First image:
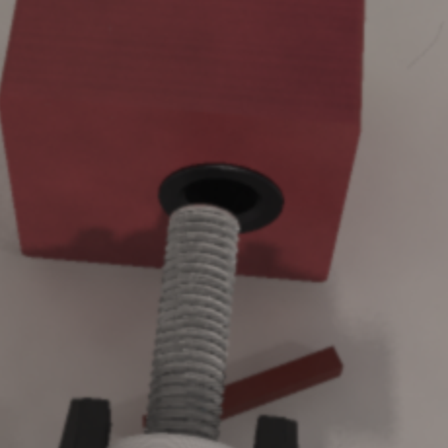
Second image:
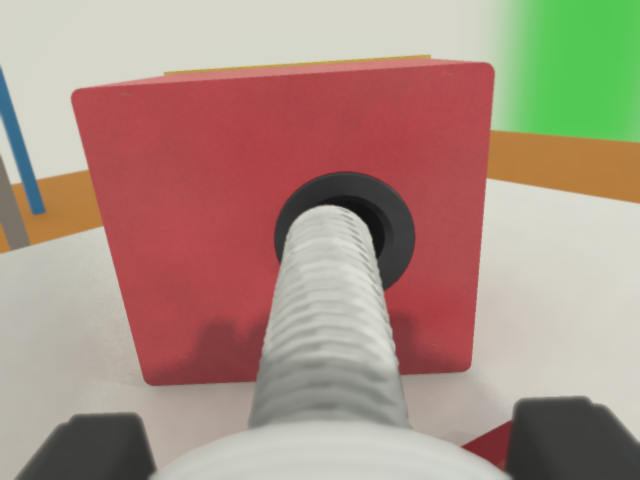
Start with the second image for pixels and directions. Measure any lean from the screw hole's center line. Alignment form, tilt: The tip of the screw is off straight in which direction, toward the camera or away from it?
The tip is off straight by 2° toward the camera.
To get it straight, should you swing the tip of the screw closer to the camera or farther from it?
farther
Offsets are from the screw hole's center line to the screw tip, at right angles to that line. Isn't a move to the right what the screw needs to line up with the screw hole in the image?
Yes
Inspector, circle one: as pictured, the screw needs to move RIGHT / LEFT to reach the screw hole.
Right
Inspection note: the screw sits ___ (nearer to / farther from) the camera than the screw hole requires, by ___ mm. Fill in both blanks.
Nearer to, 4 mm
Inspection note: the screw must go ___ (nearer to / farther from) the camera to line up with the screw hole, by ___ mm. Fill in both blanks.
Farther from, 4 mm
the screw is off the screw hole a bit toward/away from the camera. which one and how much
toward, 4 mm
